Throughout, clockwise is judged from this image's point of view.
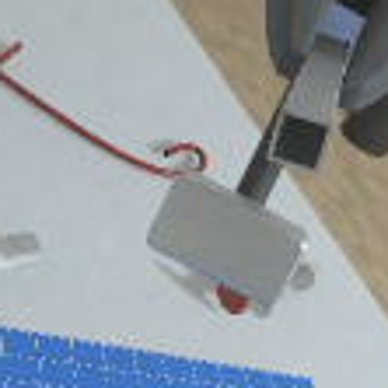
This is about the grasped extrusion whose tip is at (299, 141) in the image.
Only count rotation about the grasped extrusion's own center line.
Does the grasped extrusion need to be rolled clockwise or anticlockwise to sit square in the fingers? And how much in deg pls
Clockwise, 11 deg
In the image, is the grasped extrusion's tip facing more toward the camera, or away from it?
Toward
